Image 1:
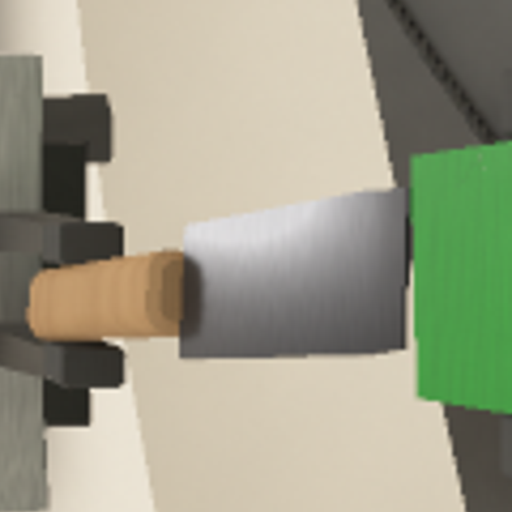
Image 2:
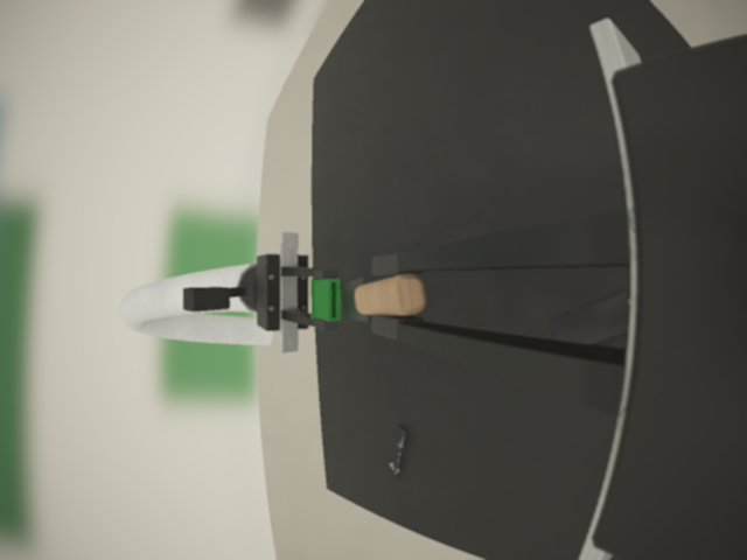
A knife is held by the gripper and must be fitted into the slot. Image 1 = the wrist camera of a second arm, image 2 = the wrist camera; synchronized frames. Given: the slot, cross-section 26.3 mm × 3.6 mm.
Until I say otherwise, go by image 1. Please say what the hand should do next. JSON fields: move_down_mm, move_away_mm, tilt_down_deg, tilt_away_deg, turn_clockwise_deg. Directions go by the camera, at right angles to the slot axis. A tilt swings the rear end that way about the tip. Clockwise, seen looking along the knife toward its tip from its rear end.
{"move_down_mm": 1.1, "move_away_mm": -1.8, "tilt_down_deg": -4, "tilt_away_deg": 9, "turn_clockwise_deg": 6}
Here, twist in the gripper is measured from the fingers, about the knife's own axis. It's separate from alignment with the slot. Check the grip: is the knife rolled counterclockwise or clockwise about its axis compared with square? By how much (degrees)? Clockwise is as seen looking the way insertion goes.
counterclockwise, 7°
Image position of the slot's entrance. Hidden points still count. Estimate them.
(442, 276)
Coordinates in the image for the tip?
(406, 268)
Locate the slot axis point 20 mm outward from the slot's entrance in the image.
(370, 276)
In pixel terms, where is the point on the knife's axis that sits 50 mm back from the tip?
(225, 288)
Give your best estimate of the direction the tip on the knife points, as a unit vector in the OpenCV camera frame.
[0.69, -0.10, -0.72]
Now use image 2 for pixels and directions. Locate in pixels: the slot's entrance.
(334, 300)
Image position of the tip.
(342, 302)
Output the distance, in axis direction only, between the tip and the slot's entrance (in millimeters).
12.5 mm
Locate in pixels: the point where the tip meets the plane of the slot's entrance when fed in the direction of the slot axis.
(336, 301)
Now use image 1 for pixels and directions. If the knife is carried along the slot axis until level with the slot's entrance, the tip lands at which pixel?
(454, 268)
